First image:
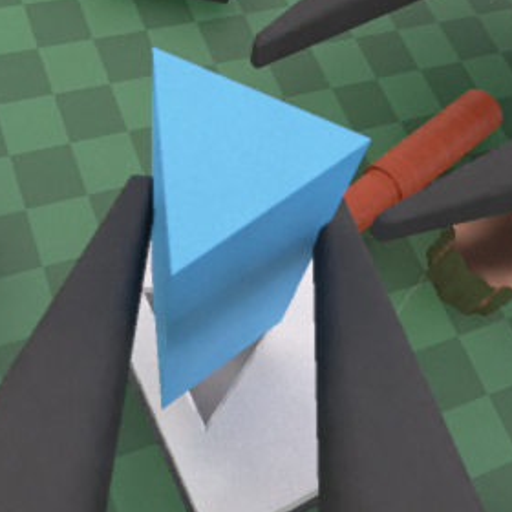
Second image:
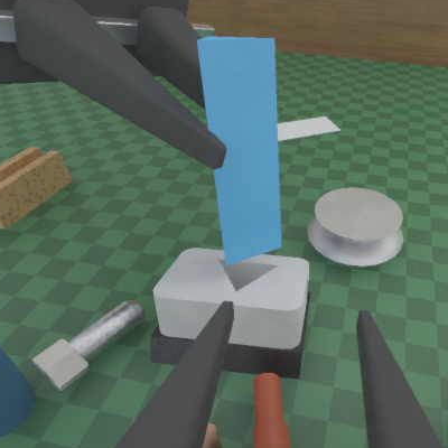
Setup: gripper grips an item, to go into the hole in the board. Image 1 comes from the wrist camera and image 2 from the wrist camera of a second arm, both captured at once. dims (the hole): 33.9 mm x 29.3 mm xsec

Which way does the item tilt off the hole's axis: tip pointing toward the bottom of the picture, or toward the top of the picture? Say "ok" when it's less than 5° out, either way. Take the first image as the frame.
ok

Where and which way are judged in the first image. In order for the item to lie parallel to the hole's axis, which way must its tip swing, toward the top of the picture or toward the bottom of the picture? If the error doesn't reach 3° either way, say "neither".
neither
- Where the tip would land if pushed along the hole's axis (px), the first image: (198, 342)
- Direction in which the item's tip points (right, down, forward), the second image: [0.00, 0.84, 0.55]
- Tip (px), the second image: (246, 248)
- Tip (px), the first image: (198, 329)
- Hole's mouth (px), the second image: (245, 269)
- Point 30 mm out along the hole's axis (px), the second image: (243, 218)
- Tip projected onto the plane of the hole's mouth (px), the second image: (246, 266)
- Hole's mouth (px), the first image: (211, 336)
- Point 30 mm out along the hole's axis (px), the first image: (211, 298)
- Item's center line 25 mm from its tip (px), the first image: (204, 298)

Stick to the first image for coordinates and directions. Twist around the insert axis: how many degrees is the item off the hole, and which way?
20°, clockwise

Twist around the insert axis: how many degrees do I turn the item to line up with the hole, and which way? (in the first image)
20°, counterclockwise

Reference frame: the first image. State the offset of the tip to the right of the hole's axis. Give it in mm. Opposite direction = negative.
-2.9

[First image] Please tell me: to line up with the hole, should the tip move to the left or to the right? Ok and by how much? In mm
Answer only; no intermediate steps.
2.9 mm right
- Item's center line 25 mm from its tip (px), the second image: (242, 204)

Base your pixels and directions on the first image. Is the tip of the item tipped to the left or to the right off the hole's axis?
Left

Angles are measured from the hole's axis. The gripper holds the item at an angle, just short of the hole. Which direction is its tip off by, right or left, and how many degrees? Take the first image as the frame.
Left, 4 degrees
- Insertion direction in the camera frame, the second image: [-0.06, 0.86, 0.51]
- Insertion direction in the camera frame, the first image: [-0.04, 0.49, 0.87]

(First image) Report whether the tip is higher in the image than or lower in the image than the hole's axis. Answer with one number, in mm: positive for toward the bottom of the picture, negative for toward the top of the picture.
1.4

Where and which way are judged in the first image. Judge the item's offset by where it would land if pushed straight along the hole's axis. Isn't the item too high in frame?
No
